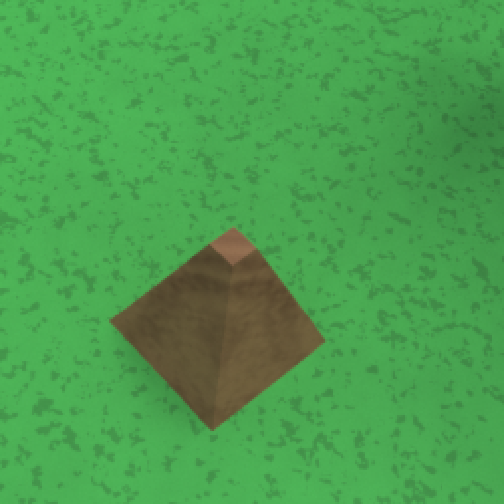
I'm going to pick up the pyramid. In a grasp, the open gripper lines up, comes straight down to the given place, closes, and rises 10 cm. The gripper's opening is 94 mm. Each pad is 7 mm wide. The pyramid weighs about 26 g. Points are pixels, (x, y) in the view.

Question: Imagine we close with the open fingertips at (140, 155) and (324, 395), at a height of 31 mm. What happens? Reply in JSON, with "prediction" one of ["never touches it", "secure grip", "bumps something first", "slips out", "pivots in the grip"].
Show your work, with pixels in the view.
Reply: Way in: clear.
The fingers overlap it by 15 mm from their tips.
Width at the pads: 22 mm
Once gripped, the pads press on it about 25° from head-on.
Weight: about 26 g
Center of mass: (221, 307), 1 mm horizontally from the middle of where it's gripped
The pads can hold that.
Answer: {"prediction": "secure grip"}
